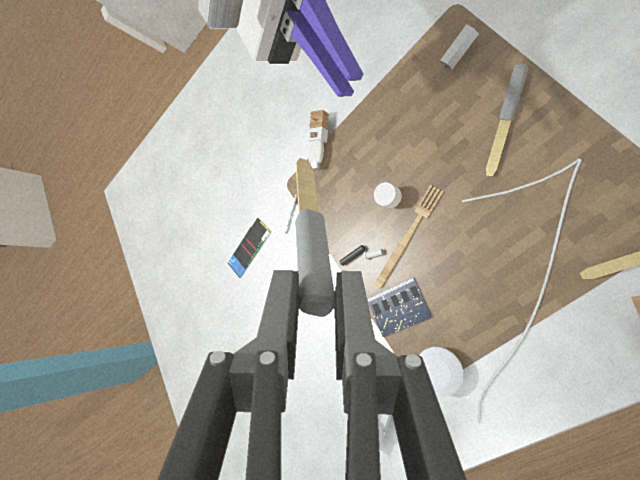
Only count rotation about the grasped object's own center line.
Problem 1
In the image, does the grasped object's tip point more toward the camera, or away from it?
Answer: Away
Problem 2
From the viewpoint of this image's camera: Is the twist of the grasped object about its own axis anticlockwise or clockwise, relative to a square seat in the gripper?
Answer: Clockwise
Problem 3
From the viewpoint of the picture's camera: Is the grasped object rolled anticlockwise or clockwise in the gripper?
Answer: Clockwise
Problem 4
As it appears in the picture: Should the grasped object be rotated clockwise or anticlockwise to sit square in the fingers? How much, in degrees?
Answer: 22° anticlockwise
